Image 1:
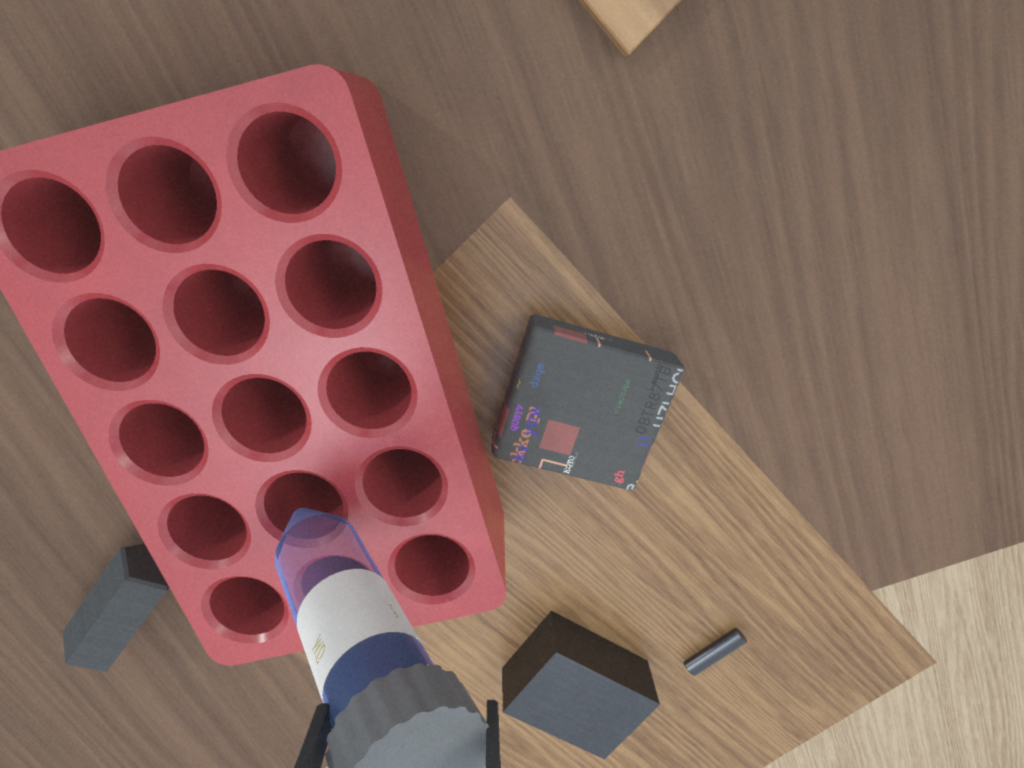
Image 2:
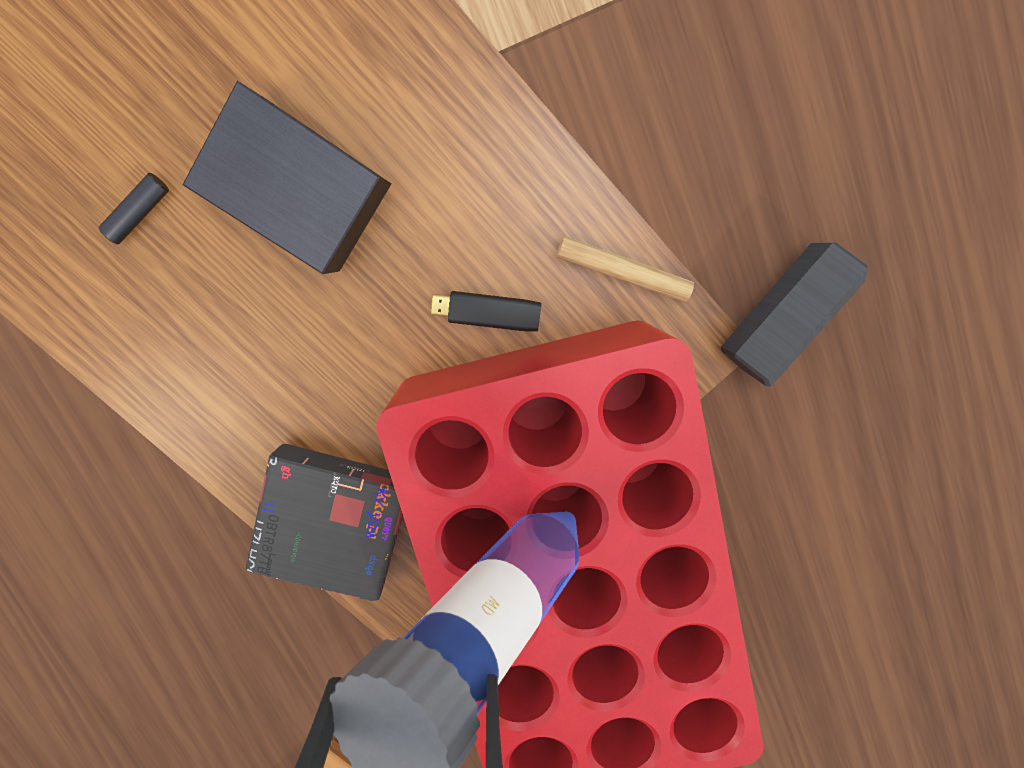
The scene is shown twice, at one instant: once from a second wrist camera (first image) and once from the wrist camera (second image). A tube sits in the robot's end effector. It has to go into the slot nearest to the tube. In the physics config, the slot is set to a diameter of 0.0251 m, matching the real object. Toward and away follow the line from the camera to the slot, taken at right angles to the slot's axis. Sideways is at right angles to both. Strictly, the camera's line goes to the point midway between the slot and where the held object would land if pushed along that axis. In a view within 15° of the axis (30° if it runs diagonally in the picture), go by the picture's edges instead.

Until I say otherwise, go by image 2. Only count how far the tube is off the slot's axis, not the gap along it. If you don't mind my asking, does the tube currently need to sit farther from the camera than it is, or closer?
farther
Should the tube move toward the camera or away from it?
away
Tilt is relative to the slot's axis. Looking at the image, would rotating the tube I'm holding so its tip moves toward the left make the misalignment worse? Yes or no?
No
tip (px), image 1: [301, 516]
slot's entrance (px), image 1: [302, 510]
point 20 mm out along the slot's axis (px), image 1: [283, 548]
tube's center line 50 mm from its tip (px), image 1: [344, 609]
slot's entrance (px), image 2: [567, 521]
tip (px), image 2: [567, 519]
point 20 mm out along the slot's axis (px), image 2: [574, 549]
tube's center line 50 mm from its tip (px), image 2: [503, 598]
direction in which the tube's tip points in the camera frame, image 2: [0.43, -0.24, 0.87]
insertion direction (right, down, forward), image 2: [-0.03, -0.23, 0.97]
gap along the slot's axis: 1.5 mm
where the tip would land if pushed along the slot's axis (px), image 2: [567, 517]
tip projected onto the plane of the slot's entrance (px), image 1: [302, 513]
